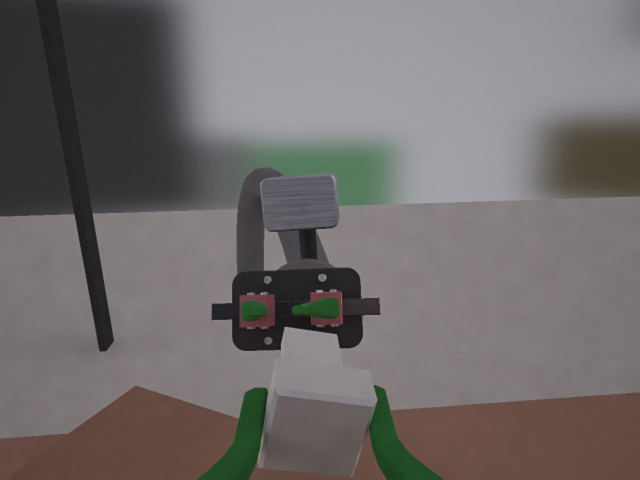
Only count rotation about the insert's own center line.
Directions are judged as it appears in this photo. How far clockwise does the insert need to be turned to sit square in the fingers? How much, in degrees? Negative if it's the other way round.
-12.6
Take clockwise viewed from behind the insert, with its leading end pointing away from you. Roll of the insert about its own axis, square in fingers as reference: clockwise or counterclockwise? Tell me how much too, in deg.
12.6 degrees clockwise
